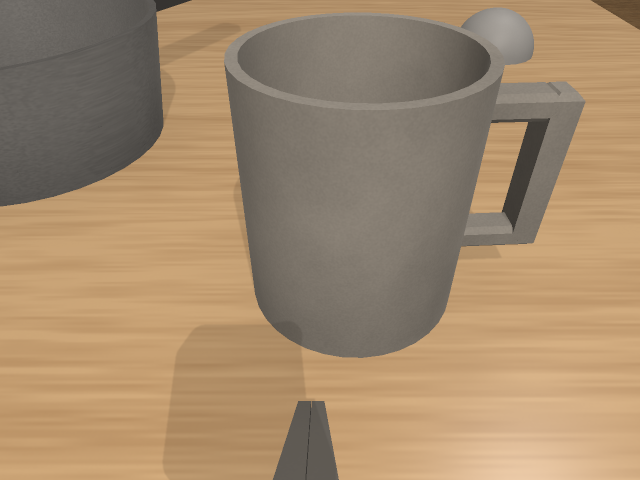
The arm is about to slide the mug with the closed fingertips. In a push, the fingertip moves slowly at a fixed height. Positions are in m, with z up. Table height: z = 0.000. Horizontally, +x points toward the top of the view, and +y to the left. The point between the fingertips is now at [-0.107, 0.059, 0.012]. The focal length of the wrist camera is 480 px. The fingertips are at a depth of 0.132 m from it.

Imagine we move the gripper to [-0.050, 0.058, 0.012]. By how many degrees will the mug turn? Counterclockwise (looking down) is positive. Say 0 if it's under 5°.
-19
